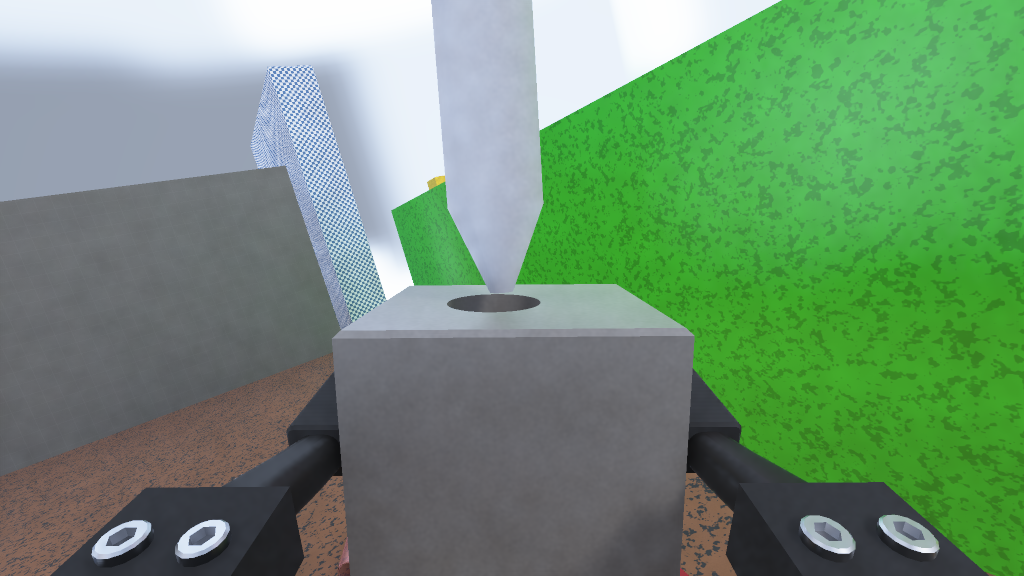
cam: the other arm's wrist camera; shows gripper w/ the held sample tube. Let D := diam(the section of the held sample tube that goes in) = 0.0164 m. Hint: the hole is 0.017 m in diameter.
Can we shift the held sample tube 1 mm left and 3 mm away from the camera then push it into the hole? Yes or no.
No. Swing the held sample tube's rear end 3.1° right and 2.8° towards the camera, pivoting on its tip. Then make that move, and guide it straight in.
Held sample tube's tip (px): [501, 291]
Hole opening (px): [493, 302]
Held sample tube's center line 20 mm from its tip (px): [493, 175]
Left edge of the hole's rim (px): [447, 302]
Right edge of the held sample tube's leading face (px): [513, 290]
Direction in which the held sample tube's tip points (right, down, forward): [0.06, 0.99, 0.11]
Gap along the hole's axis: 2 mm
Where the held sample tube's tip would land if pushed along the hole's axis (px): [501, 305]
